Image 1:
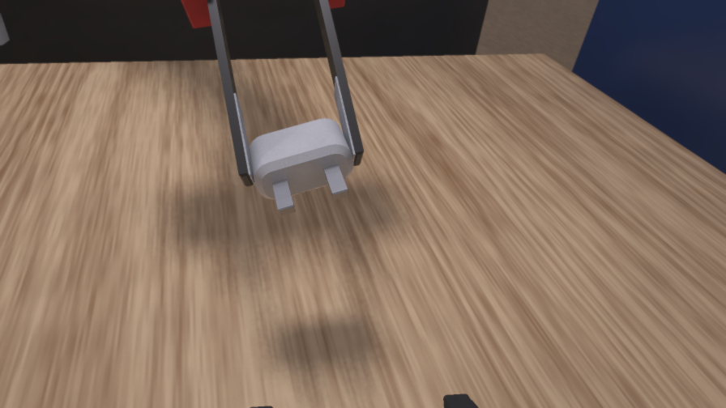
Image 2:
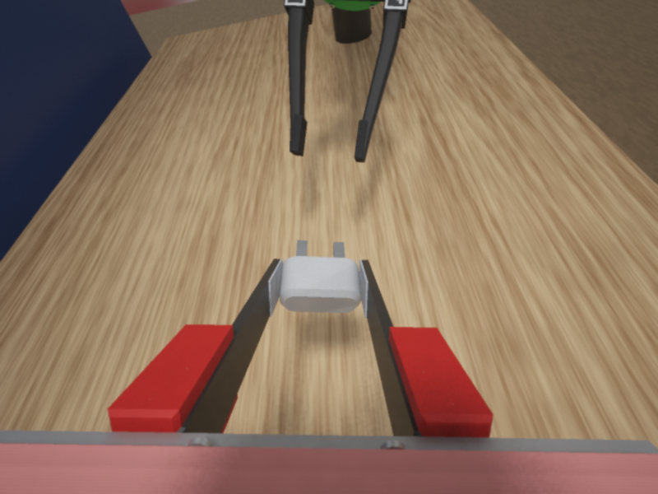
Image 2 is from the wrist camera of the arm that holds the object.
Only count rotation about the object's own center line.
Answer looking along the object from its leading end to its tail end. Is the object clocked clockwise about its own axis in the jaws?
No
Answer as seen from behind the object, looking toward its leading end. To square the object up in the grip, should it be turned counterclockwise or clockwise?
Counterclockwise
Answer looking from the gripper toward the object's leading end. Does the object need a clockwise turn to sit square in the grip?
No
